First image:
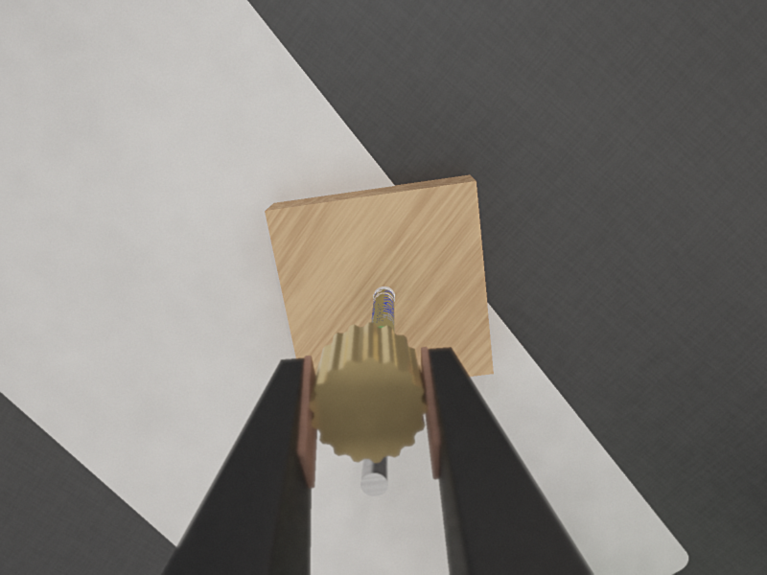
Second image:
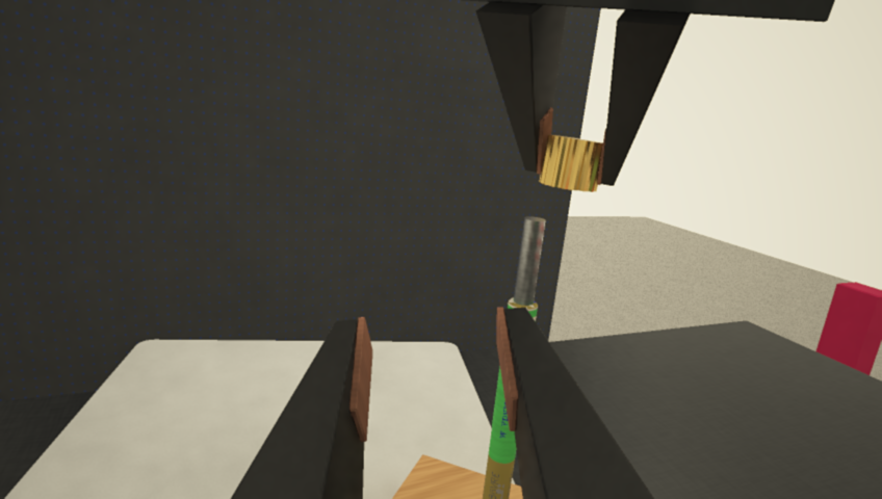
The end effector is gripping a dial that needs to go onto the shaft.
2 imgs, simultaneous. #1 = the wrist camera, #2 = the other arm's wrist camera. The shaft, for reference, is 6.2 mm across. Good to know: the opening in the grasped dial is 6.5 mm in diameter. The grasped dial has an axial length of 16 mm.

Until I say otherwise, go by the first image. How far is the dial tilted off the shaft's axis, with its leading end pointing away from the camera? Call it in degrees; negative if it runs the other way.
2
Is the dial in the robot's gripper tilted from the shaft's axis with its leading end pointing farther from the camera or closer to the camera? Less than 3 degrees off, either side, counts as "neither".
neither
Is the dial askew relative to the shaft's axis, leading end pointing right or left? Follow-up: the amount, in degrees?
2 degrees left
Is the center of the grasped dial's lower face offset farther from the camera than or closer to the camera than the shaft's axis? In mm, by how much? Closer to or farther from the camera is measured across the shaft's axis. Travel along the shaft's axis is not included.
32.0 mm closer
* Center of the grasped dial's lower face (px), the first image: [369, 370]
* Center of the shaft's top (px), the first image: [374, 485]
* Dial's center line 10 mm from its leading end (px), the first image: [368, 394]
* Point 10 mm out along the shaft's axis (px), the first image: [372, 516]
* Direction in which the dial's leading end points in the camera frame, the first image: [-0.02, -0.29, 0.96]
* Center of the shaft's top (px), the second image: [534, 219]
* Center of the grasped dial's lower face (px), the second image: [567, 186]
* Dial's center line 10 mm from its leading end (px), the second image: [573, 157]
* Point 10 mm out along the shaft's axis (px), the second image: [539, 185]
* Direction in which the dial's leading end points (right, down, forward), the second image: [-0.14, 0.96, 0.26]
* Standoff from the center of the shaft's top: 6.8 mm
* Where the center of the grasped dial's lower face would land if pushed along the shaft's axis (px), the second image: [564, 205]
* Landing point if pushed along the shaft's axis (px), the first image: [370, 354]
